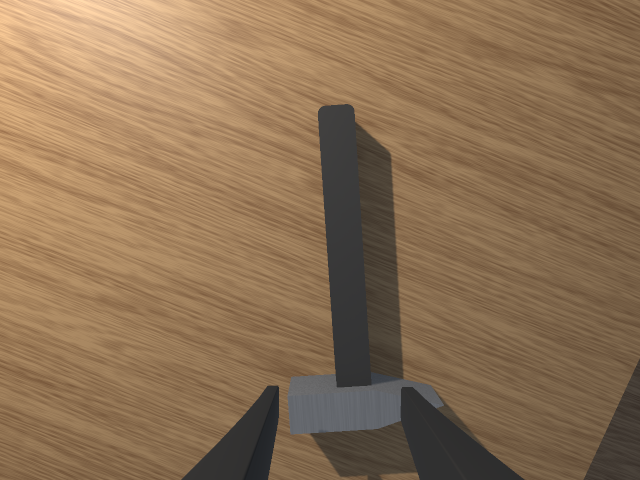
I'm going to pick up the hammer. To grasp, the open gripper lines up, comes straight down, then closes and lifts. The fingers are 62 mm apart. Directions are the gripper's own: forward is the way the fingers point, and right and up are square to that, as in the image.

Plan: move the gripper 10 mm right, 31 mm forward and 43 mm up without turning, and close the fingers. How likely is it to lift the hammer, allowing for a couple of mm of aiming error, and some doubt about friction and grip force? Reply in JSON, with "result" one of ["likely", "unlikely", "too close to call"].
{"result": "likely"}
